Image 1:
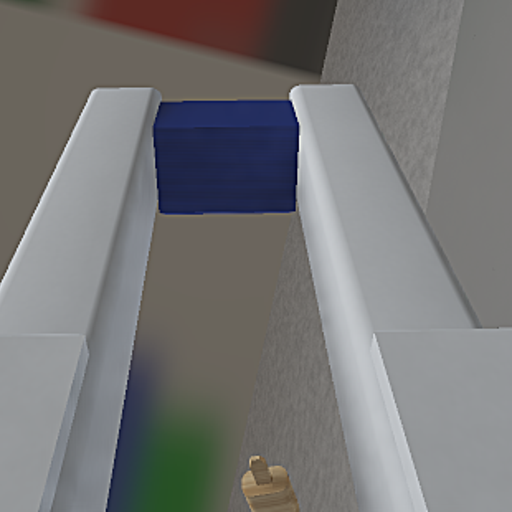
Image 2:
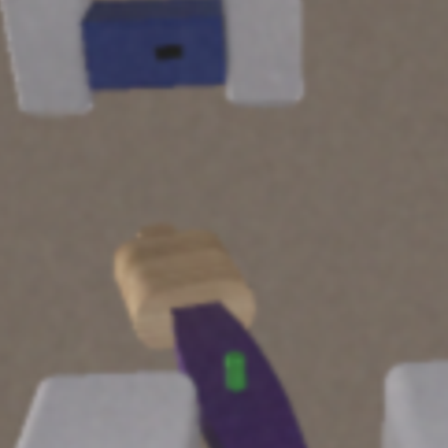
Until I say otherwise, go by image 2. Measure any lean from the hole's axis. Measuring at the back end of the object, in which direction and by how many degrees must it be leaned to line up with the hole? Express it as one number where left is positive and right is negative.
+15°
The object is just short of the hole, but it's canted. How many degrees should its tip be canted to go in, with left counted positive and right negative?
-15°
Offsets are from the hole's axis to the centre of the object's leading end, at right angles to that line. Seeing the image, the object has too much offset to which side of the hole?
The right
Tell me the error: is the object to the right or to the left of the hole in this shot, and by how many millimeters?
To the right, 3.1 millimeters
